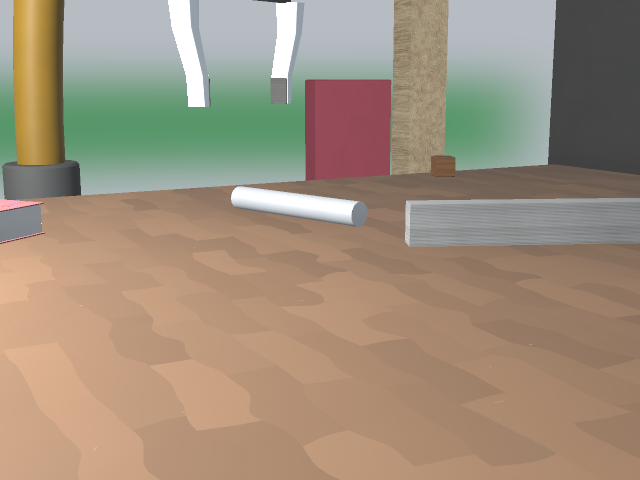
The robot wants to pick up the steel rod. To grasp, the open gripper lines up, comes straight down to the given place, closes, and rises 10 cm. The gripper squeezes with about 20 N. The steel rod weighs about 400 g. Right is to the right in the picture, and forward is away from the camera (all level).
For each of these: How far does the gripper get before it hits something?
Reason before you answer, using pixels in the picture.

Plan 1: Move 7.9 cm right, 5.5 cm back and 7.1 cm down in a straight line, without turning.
Path of the gripper's tip: [242, 104] to [327, 187]
Height above the table: 9.7 cm to 2.6 cm
Nothing is in the way.
Answer: All the way
